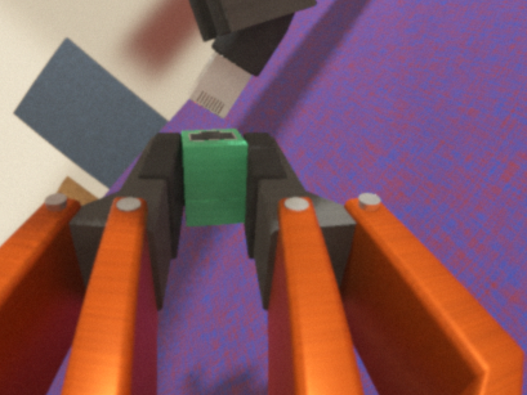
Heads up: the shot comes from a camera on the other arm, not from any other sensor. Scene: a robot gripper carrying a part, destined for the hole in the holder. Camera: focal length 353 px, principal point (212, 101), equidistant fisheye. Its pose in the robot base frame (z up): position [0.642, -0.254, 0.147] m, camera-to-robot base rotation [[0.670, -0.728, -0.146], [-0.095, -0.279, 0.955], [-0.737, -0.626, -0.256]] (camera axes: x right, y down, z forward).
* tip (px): (205, 106)
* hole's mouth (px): (212, 136)
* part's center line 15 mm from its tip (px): (233, 62)
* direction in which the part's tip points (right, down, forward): [-0.54, 0.83, 0.14]
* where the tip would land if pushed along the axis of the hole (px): (205, 133)
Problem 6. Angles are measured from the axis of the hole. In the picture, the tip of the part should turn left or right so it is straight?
right
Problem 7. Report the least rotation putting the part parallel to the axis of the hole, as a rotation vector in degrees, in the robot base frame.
[1, -33, 5]
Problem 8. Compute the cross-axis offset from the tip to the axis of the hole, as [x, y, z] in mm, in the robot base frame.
[1.4, -3.3, -1.0]
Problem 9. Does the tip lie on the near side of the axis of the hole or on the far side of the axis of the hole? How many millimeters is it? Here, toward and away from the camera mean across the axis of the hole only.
3 mm to the far side
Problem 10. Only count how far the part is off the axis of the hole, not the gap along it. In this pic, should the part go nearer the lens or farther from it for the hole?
Nearer
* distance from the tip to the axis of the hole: 4 mm
